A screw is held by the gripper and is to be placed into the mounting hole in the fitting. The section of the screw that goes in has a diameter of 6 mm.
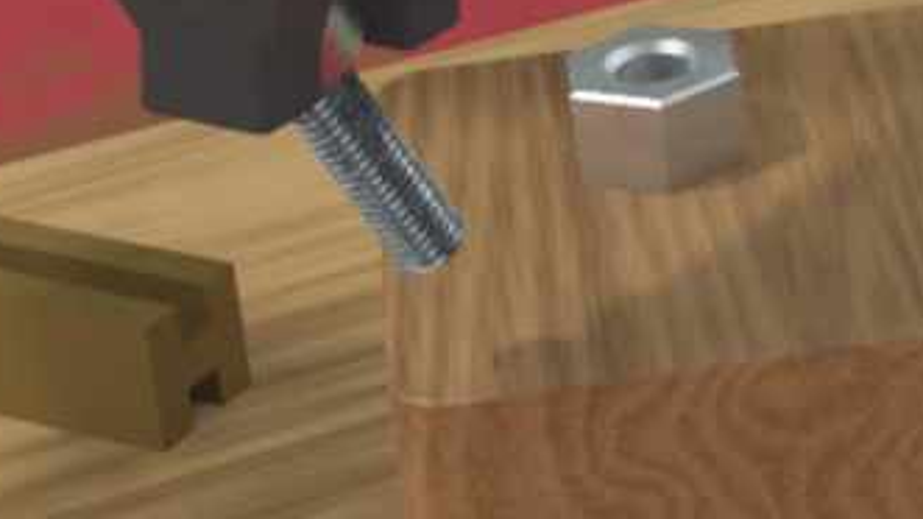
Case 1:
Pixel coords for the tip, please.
(434, 245)

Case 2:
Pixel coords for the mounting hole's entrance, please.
(651, 61)

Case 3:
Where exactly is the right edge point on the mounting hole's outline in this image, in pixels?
(690, 56)

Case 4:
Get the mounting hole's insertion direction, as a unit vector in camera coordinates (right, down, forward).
[0.04, 0.93, 0.37]

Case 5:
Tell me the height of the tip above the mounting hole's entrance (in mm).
2.2 mm

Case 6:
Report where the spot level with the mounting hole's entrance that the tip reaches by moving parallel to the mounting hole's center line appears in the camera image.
(437, 271)

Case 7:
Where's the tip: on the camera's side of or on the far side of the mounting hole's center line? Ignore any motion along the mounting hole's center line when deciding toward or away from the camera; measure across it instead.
Camera's side

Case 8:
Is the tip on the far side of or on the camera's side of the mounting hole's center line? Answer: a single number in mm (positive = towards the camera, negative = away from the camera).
32.2

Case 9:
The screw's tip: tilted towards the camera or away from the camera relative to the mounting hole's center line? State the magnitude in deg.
Away, 14 deg

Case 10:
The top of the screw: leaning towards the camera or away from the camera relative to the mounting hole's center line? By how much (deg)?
Towards, 14 deg

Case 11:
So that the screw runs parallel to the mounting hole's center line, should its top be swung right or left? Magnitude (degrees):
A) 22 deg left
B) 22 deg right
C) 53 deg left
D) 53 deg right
B

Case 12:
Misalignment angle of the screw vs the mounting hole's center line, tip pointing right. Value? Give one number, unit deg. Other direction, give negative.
22
